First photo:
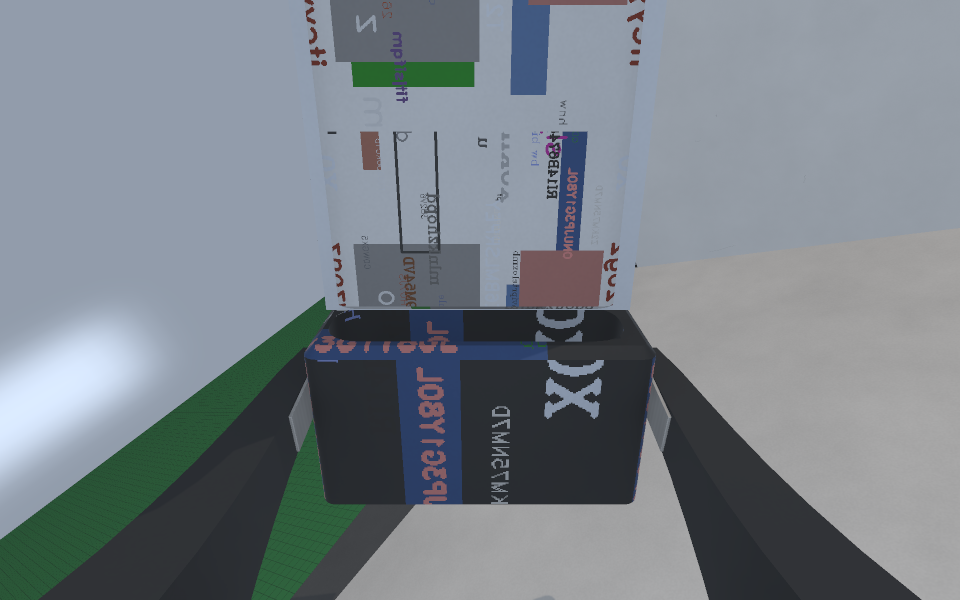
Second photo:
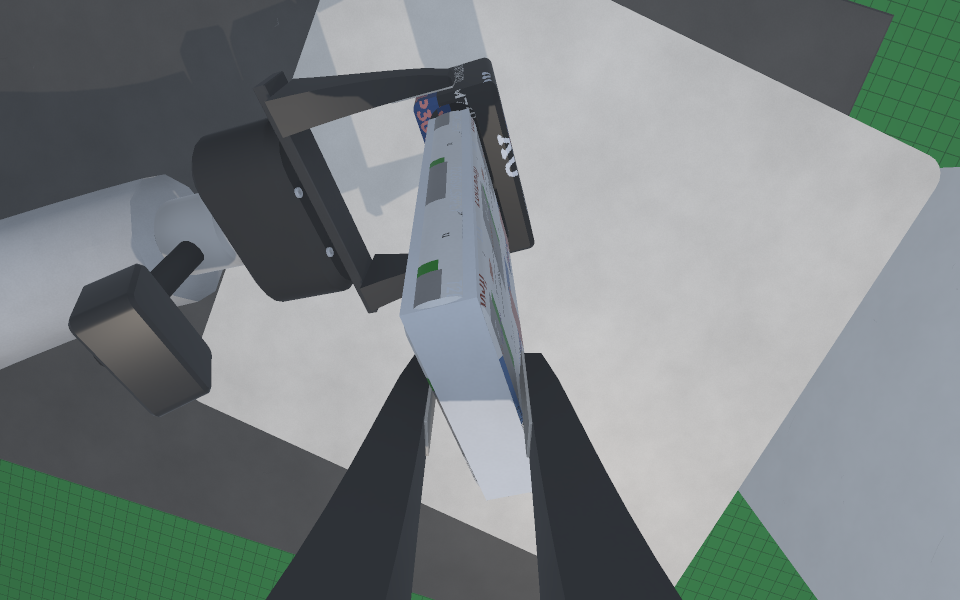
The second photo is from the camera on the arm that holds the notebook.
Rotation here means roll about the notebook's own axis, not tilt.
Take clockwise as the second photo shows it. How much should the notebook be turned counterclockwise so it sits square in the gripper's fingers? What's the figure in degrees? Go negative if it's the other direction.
-16.0
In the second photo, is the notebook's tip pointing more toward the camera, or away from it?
Away
